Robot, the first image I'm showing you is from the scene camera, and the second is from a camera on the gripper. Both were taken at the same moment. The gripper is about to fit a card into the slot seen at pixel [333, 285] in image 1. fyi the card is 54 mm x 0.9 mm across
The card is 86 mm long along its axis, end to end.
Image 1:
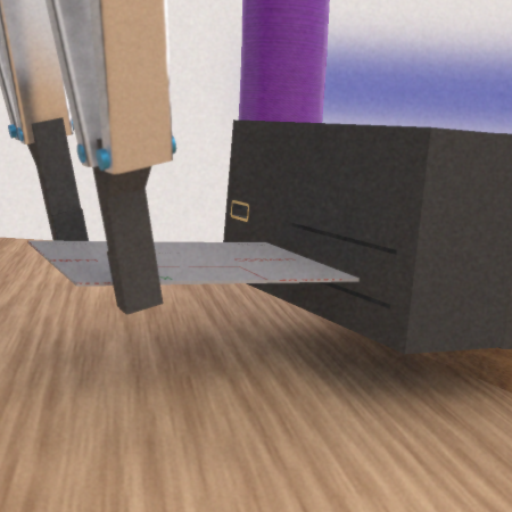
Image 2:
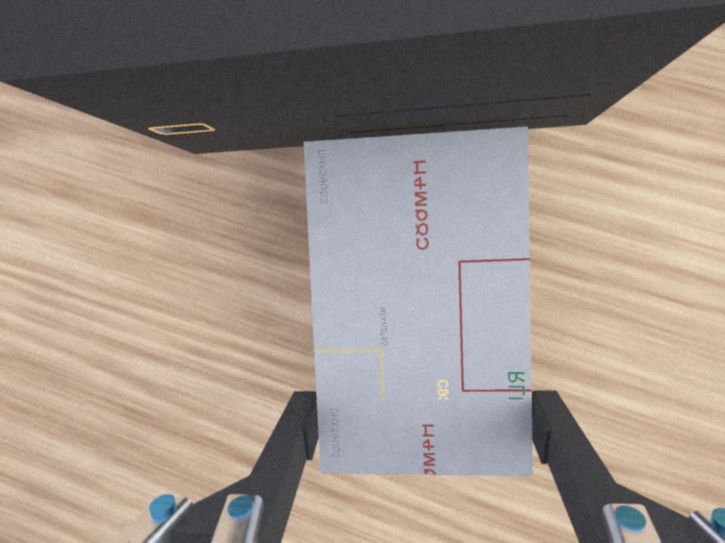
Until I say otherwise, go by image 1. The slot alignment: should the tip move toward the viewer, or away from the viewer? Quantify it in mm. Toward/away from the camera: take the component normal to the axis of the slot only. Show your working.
Image 1: tip at (308, 260), slot at (333, 285)
Image 2: tip at (412, 134), slot at (454, 124)
Let g be the gap along the axis, d the offset away from image 1's camera, and s the offset downward in image 1
s ≈ -8.4 mm
In image 1 it looks 7.8 mm out along the axis: 0.81 g + 0.58 d + 0.01 s = 7.8
In image 2 it looks -10.1 mm across the axis (right is positive): -0.99 d + 0.14 s = -10.1
Solving: g = 3.3 mm, d = 9.0 mm
Final answer: toward, 9.0 mm

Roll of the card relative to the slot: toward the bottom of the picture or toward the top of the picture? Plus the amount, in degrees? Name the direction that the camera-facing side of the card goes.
down, 2°

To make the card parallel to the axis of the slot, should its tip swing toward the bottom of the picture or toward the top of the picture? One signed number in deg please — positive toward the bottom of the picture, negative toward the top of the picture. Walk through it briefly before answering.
Tip at (308, 260)
50 mm back along its center line: (167, 260)
If it were straight, that would be at (167, 260)
The difference has a component of 0.0 px toward the bottom of the picture
At about 3.36 px/mm, that's 0.0 / 3.36 = 0.0 mm
Its tail end leans asin(0.0 / 50) = 0° that way
Final answer: 0
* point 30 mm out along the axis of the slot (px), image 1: (250, 287)
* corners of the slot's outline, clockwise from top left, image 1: (289, 267), (388, 303), (387, 308), (289, 271)
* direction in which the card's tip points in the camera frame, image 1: [0.91, 0.02, 0.41]
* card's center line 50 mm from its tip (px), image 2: (419, 336)
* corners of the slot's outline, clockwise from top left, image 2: (352, 131), (564, 115), (562, 116), (353, 132)
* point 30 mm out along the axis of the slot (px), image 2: (457, 242)
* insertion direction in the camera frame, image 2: [-0.04, -1.00, -0.07]
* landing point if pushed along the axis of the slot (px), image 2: (412, 121)
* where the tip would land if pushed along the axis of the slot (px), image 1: (316, 260)
